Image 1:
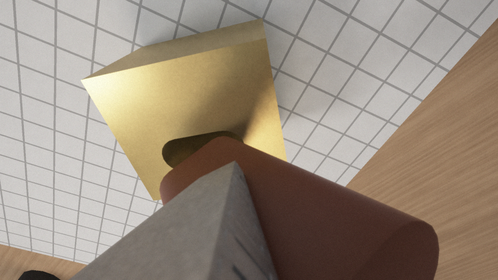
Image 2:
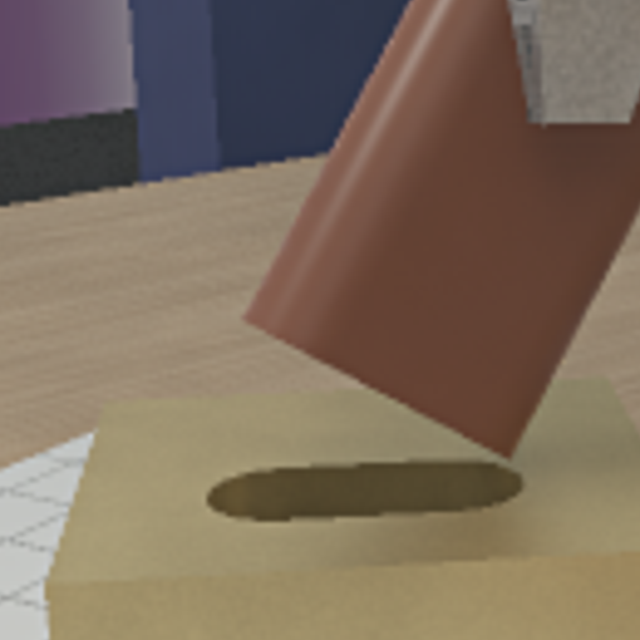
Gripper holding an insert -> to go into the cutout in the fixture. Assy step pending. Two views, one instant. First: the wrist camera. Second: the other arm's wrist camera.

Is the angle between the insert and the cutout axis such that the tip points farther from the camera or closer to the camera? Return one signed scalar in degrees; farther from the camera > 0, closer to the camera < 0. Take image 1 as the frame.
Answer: 29.2
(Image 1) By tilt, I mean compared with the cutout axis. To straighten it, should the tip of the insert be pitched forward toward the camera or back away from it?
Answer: The tip should be pitched forward toward the camera.
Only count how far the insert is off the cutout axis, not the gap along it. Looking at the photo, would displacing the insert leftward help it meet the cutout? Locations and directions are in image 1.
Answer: Yes
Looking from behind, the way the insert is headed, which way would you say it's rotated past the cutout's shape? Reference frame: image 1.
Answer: Counterclockwise.
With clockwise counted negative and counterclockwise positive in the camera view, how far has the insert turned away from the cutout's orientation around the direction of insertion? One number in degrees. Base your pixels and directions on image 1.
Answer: +15.6°
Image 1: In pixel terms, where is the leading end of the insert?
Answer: (203, 171)
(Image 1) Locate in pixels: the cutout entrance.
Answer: (203, 152)
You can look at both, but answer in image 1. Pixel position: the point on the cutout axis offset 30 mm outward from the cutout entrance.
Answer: (187, 201)
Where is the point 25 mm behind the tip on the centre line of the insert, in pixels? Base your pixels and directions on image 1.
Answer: (222, 193)
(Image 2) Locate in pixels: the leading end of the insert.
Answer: (378, 391)
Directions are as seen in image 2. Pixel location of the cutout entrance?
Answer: (366, 488)
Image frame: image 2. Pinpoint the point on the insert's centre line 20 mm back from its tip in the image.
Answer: (455, 246)
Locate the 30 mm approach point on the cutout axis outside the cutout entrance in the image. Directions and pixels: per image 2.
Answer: (356, 252)
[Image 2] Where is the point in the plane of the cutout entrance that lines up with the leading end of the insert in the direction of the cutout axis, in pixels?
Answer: (382, 491)
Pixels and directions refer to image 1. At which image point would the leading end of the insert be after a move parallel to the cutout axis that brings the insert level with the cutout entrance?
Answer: (208, 153)
